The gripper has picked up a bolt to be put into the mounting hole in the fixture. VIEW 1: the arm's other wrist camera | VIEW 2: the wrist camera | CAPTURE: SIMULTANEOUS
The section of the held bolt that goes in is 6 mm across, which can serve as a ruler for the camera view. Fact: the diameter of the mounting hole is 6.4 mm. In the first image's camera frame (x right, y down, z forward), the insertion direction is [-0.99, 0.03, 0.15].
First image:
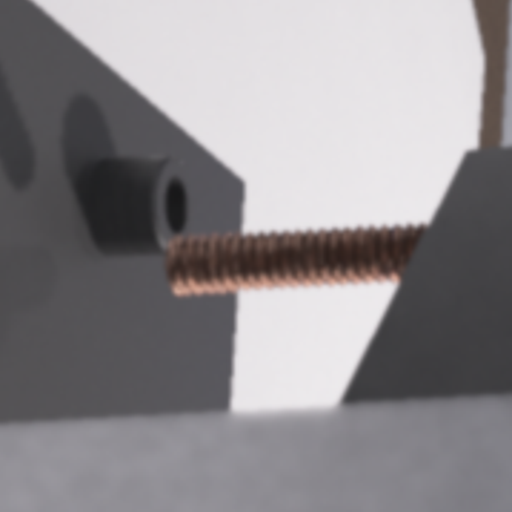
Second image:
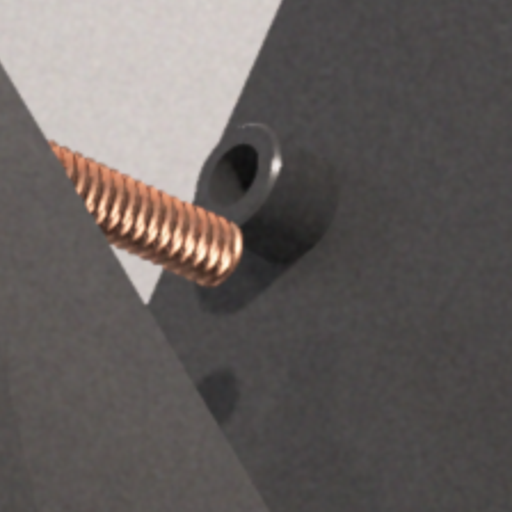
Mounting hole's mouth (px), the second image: [233, 175]
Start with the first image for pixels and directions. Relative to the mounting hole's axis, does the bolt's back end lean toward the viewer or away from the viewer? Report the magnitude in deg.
Toward, 2.7 degrees
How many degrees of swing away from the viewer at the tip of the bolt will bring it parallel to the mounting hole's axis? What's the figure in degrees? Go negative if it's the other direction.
-2.7
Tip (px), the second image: [220, 255]
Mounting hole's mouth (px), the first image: [176, 205]
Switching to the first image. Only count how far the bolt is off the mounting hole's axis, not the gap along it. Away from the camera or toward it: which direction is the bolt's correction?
Away from the camera.
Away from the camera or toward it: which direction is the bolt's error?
Toward the camera.
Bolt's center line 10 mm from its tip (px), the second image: [126, 213]
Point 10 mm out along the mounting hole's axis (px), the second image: [150, 129]
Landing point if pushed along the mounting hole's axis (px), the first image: [138, 266]
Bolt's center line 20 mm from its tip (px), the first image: [369, 254]
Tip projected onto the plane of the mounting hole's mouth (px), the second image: [255, 273]
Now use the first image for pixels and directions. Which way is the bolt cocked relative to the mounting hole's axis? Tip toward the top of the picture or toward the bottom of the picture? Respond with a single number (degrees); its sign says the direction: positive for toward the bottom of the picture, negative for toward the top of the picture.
1.7
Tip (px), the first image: [177, 265]
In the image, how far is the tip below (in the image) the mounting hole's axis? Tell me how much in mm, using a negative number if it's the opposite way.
6.2
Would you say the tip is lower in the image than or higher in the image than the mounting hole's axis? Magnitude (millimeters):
Lower, 6.2 mm
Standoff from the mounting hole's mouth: 4.1 mm
